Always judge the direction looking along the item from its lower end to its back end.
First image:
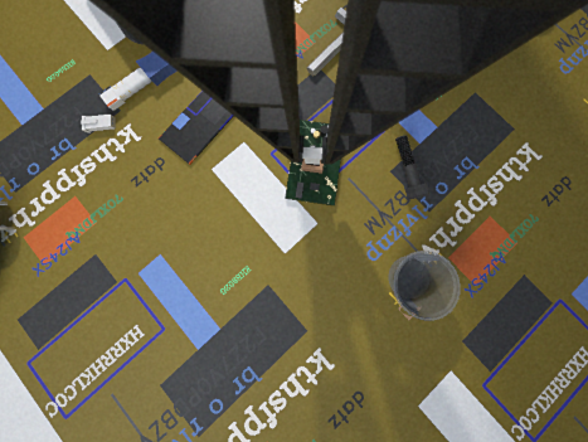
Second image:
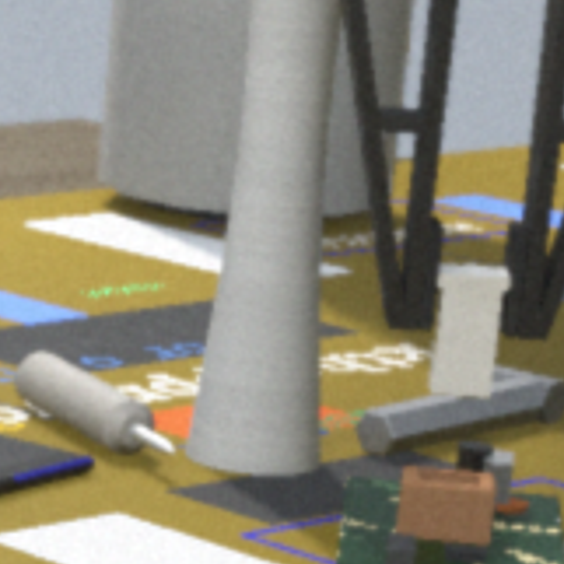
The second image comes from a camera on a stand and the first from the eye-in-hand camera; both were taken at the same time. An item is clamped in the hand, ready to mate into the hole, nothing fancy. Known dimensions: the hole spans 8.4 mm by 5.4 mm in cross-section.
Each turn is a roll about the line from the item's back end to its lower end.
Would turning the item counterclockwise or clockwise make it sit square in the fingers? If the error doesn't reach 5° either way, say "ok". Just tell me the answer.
ok

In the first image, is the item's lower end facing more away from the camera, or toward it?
away
